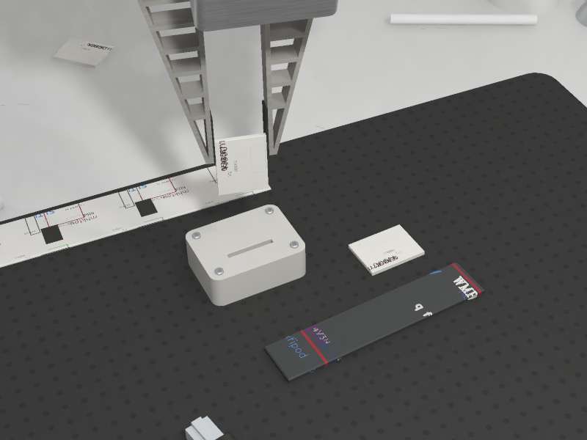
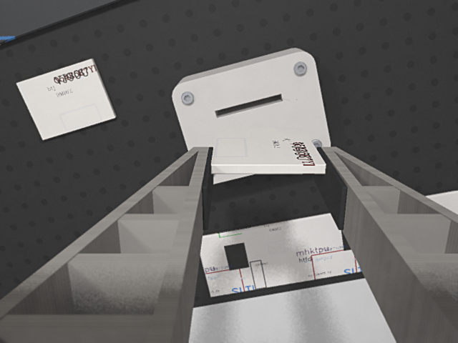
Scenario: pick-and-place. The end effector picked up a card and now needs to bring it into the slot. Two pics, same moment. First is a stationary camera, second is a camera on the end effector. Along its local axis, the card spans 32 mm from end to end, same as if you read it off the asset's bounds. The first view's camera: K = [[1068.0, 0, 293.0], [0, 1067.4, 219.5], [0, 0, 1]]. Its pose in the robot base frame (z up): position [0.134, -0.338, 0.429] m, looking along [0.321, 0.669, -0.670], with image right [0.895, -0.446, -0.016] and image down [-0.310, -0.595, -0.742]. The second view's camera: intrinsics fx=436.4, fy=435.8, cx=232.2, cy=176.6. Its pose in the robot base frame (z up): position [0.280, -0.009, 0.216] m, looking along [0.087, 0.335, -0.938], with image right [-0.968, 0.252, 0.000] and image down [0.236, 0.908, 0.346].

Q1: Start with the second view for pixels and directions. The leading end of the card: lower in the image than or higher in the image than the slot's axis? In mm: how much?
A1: Higher, 0.5 mm
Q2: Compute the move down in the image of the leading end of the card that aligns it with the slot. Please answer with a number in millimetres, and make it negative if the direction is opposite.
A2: +0.5
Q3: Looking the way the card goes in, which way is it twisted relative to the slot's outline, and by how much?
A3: Clockwise, 14.6°
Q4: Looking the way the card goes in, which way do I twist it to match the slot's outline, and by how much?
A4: Counterclockwise, 14.6°
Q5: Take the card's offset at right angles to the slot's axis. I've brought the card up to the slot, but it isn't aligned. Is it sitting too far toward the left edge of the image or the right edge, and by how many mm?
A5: The right edge, 1.7 mm
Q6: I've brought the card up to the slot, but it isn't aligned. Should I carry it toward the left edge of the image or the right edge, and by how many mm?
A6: The left edge, 1.7 mm
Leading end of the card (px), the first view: [243, 190]
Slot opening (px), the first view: [250, 248]
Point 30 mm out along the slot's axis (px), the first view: [247, 203]
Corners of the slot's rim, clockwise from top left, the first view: [226, 254], [271, 238], [273, 241], [228, 257]
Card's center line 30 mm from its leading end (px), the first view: [240, 140]
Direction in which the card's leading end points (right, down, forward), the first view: [0.02, 0.74, 0.67]
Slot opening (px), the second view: [248, 106]
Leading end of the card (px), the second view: [259, 131]
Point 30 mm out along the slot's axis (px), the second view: [252, 125]
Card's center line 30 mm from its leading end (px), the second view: [267, 166]
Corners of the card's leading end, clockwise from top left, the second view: [216, 127], [303, 127], [302, 135], [216, 135]
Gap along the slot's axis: 38.6 mm
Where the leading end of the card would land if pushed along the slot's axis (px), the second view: [253, 104]
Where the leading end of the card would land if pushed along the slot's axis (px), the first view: [247, 249]
